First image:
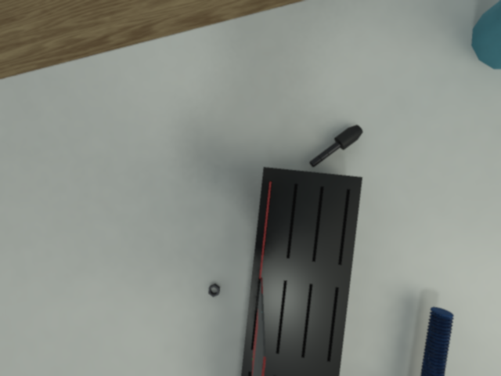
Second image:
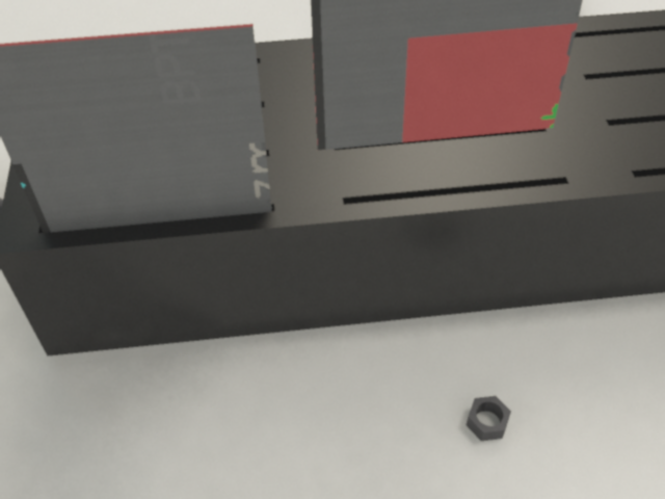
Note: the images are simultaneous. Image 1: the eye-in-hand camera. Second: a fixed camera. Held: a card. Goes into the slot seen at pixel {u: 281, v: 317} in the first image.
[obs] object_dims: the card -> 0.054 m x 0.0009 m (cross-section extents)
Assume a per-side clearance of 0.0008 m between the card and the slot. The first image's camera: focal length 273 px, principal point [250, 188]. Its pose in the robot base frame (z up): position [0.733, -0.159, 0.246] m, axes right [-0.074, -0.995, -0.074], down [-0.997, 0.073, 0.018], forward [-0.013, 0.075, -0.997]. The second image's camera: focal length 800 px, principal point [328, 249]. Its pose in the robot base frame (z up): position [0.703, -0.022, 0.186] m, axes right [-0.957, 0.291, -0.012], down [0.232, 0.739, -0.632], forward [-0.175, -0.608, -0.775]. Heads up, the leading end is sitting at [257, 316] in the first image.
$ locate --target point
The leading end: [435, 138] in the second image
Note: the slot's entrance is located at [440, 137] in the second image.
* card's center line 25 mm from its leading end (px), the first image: [257, 336]
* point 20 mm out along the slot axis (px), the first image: [282, 331]
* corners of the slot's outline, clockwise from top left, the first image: [283, 280], [287, 280], [279, 354], [275, 353]
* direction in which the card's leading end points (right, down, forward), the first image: [0.03, -0.01, 1.00]
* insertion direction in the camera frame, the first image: [0.07, -0.02, 1.00]
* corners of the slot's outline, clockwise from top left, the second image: [332, 143], [544, 125], [546, 131], [334, 150]
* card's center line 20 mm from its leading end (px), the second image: [442, 64]
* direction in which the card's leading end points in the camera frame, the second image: [0.03, 0.66, 0.75]
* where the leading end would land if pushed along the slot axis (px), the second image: [429, 189]
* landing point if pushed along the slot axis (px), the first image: [258, 305]

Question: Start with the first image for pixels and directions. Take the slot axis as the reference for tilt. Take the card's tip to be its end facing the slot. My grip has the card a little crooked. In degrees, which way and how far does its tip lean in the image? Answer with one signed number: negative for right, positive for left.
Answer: 2.6°

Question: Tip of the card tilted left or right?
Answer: Left

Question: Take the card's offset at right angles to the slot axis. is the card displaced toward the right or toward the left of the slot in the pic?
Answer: toward the left

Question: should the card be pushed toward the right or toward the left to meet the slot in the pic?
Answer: toward the right

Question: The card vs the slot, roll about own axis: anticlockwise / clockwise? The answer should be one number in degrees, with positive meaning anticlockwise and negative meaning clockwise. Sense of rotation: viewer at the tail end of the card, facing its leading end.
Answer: 0.0

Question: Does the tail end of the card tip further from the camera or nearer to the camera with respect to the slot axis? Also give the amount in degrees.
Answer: nearer, 0.3°

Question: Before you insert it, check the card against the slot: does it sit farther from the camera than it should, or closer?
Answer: Closer

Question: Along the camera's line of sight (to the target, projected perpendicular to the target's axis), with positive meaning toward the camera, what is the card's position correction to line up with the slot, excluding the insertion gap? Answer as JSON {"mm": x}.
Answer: {"mm": -8.2}
